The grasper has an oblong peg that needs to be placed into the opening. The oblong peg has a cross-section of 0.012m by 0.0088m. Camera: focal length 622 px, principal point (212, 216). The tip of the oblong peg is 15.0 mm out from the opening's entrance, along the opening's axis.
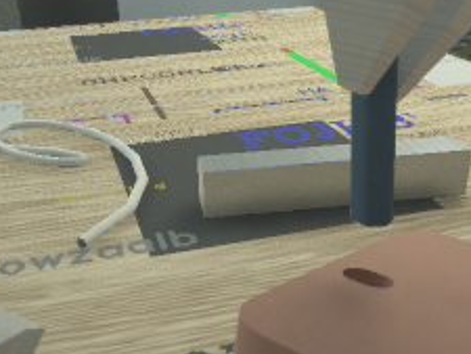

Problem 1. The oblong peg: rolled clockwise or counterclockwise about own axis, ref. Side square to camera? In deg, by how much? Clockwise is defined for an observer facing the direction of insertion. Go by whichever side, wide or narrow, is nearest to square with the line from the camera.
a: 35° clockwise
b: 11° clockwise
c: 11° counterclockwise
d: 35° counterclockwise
d
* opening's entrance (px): (368, 277)
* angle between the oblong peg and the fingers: 20°
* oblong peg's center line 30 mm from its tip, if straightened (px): (393, 102)
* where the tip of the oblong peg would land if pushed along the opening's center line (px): (360, 273)
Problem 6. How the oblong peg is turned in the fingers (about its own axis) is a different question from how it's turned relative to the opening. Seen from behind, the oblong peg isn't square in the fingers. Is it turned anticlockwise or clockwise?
clockwise
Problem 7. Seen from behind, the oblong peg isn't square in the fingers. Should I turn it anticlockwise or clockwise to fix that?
anticlockwise
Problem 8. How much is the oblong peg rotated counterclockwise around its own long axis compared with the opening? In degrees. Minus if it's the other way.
-29
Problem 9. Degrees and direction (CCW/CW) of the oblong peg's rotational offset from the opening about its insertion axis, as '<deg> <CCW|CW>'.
29 CW
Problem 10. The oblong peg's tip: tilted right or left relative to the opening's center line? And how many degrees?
right, 9°
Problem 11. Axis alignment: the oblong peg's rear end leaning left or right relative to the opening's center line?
left
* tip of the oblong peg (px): (371, 219)
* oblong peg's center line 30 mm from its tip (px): (373, 103)
